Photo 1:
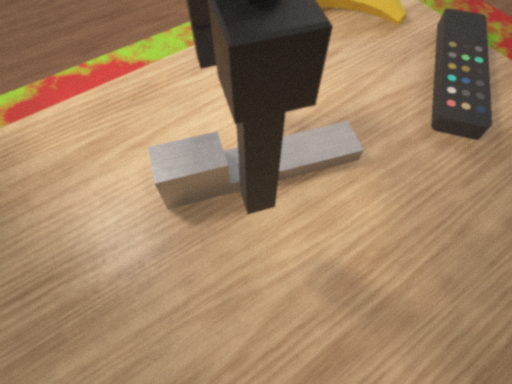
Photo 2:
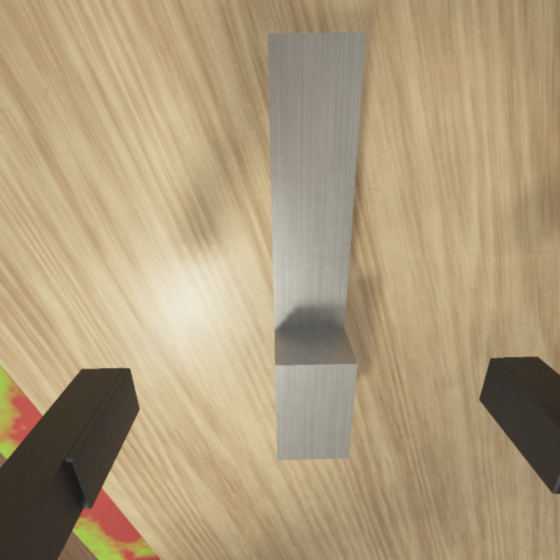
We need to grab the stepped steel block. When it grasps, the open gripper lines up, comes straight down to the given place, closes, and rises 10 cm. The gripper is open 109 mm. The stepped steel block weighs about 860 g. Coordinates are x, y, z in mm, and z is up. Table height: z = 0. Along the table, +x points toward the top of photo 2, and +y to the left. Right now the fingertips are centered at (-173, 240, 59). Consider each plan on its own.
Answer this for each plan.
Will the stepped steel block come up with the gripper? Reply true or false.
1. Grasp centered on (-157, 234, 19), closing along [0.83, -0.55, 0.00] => false
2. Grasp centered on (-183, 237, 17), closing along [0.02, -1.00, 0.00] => true
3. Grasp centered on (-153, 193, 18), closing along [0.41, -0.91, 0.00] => false
